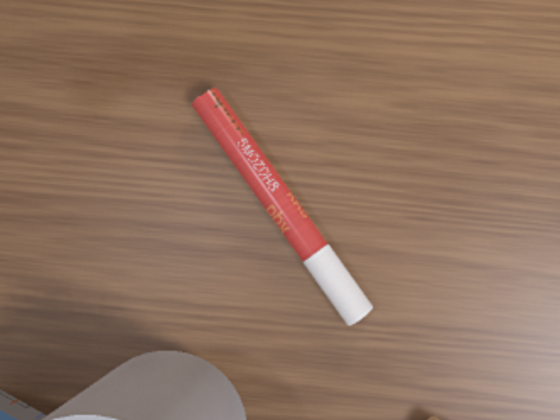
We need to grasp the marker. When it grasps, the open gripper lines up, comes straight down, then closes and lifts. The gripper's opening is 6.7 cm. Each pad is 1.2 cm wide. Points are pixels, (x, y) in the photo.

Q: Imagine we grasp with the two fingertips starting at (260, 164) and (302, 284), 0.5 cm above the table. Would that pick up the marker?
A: No
